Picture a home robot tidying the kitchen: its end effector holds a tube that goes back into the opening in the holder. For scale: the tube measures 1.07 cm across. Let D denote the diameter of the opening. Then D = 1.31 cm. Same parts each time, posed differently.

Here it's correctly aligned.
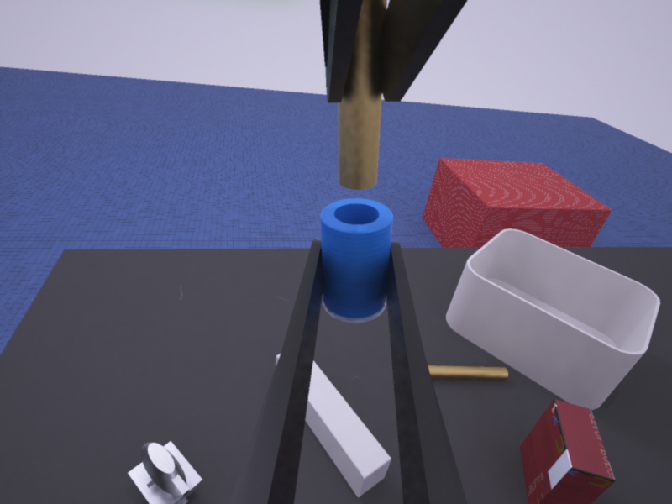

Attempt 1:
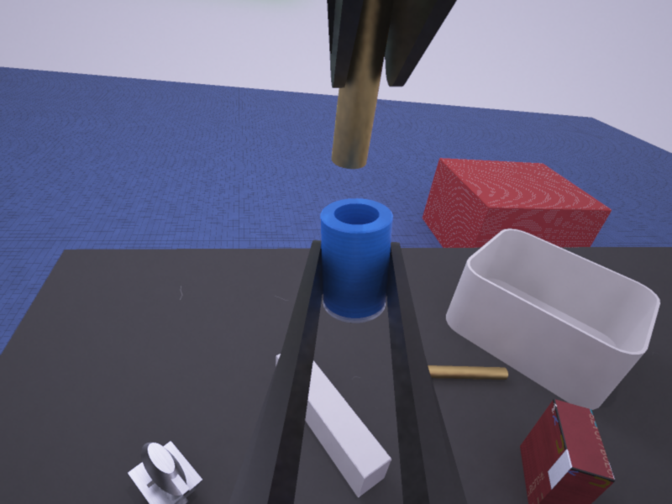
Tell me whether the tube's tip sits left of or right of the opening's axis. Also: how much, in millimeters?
left, 2.6 mm
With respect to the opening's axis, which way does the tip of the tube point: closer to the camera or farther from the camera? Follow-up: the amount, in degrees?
farther, 6°
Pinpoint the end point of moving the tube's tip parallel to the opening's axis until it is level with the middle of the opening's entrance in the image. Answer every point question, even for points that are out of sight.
(348, 194)
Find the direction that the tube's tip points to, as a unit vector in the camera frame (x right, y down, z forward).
[-0.11, 0.76, 0.64]
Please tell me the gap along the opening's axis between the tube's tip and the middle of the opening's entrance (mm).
11.2 mm

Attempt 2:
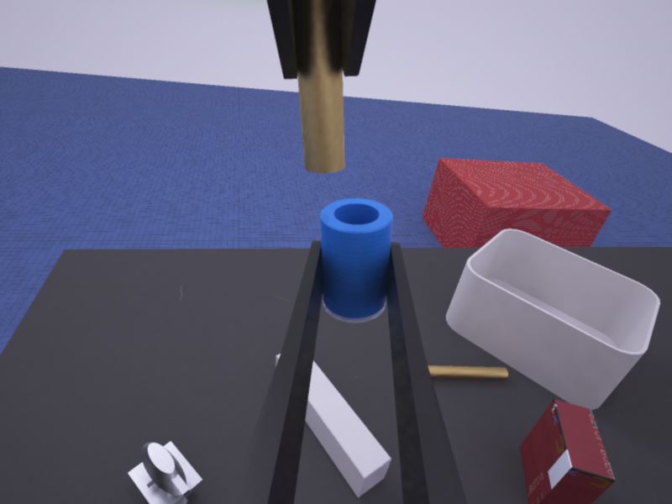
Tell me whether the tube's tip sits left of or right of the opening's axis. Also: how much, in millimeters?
left, 8.9 mm
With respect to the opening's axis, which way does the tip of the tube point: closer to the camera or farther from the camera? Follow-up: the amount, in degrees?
closer, 3°
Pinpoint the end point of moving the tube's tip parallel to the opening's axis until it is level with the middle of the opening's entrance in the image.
(325, 217)
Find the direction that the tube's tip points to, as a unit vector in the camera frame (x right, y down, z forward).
[0.03, 0.86, 0.50]
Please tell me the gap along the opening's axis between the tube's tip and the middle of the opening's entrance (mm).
15.1 mm

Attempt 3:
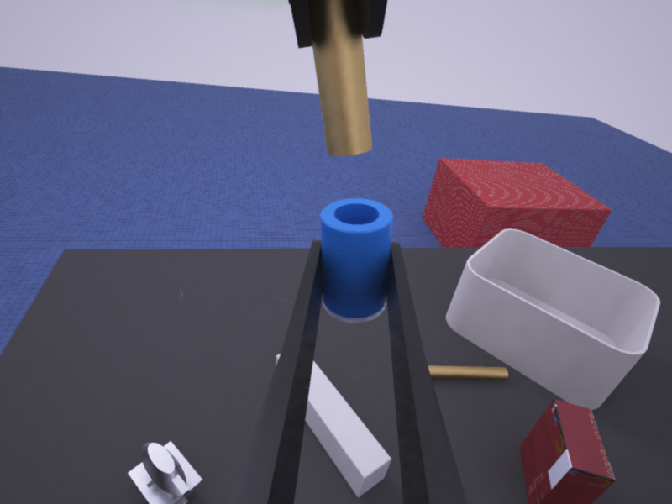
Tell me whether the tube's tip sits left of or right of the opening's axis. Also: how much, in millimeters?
left, 2.2 mm
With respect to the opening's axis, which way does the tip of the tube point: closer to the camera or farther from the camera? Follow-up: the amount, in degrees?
closer, 8°
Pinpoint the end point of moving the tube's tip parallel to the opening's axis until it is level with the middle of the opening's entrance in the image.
(348, 233)
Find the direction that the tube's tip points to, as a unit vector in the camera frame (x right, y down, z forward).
[0.13, 0.90, 0.42]
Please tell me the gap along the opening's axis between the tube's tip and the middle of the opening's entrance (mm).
22.6 mm

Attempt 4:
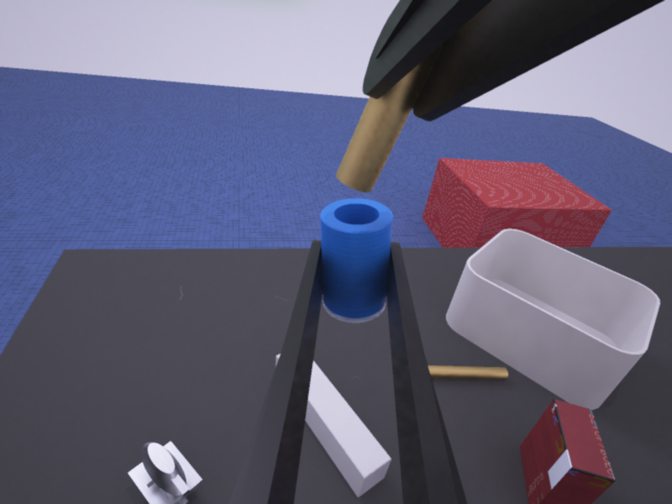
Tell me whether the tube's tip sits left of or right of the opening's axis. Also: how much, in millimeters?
left, 0.9 mm
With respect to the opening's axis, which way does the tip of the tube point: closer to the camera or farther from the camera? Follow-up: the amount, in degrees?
closer, 3°
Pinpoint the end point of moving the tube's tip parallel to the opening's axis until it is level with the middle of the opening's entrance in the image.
(353, 216)
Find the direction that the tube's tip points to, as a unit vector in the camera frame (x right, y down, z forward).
[-0.38, 0.79, 0.48]
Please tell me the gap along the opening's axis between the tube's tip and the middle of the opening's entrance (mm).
10.6 mm

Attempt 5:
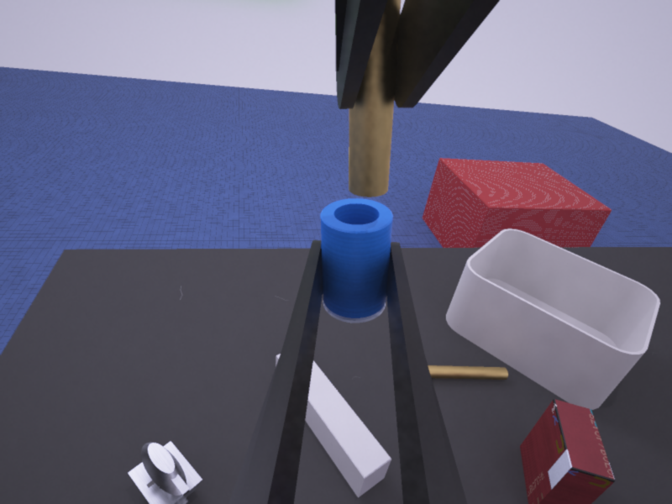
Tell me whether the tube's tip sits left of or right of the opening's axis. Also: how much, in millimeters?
right, 3.0 mm
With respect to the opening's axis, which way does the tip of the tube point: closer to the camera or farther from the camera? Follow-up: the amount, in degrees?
0°
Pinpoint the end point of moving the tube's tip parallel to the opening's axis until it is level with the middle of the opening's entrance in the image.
(366, 219)
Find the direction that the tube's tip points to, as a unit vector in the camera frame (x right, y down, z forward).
[0.01, 0.84, 0.55]
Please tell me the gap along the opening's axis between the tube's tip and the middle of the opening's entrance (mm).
9.3 mm
